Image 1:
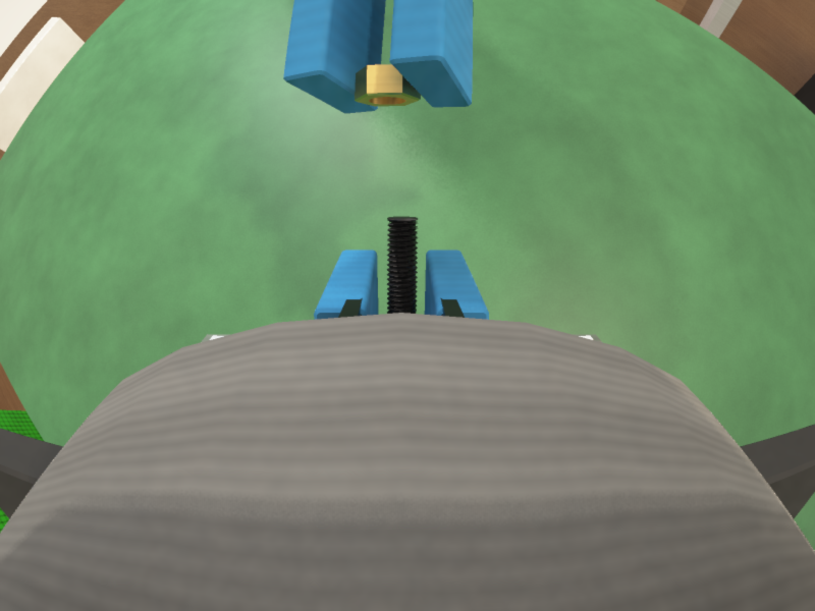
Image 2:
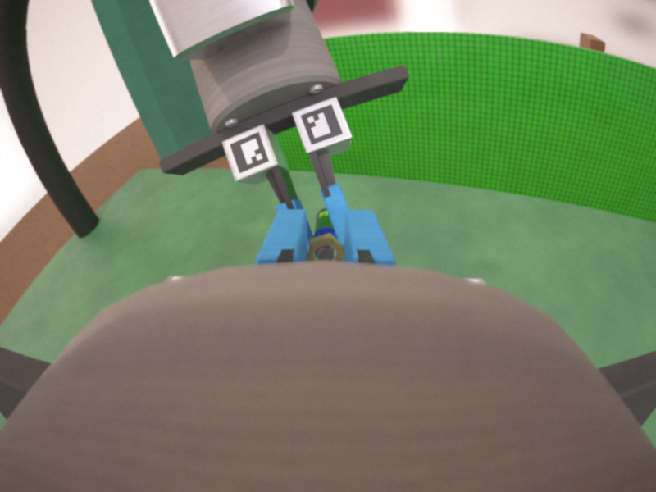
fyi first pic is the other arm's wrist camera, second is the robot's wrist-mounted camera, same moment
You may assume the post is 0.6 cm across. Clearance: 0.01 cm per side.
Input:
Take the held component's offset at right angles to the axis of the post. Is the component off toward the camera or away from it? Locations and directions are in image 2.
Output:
toward
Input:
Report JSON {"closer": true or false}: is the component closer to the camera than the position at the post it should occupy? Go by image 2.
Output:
{"closer": true}
